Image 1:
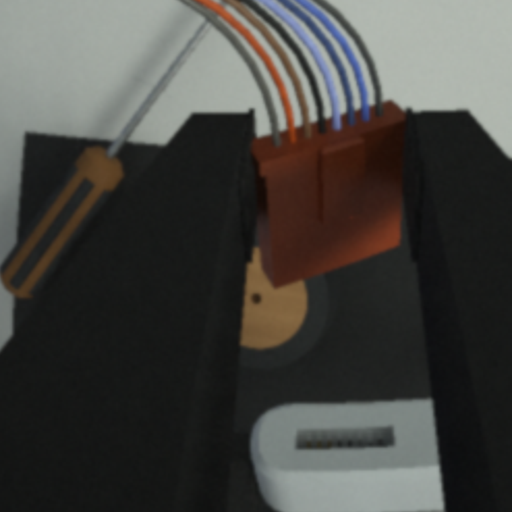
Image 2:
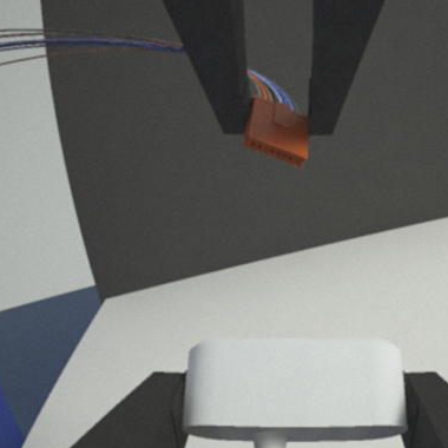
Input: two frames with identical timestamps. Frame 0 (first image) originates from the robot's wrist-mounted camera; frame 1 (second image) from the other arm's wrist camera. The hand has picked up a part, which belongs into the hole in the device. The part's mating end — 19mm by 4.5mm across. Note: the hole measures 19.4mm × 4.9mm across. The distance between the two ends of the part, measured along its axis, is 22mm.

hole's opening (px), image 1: (344, 438)
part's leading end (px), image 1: (331, 258)
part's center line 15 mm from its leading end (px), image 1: (330, 174)
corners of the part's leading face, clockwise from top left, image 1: (261, 269), (383, 228), (399, 246), (274, 291)
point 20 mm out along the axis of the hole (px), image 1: (341, 386)
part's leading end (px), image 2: (275, 152)
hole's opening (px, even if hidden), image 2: (271, 351)
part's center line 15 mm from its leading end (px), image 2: (278, 123)
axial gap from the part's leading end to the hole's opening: 59.5 mm
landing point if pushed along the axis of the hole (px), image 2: (268, 345)
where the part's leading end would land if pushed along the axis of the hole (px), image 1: (342, 453)
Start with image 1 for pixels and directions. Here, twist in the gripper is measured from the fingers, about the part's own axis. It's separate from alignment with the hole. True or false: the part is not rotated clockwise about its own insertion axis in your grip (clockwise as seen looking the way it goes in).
True
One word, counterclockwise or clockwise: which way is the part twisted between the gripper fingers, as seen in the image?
counterclockwise
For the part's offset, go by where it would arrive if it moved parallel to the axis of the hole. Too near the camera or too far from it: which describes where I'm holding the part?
Too near the camera.
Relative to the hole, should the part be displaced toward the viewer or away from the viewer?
Away from the viewer
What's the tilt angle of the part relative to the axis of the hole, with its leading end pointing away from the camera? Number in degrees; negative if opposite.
-4
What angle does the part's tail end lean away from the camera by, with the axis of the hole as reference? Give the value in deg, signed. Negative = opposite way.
4
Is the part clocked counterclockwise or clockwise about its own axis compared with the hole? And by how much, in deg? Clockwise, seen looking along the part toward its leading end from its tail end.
27° counterclockwise
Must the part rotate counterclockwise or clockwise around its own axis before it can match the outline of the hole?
clockwise
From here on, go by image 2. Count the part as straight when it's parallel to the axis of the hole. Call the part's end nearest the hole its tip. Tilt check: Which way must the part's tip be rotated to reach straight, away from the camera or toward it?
The tip must be rotated 4° away from the camera.
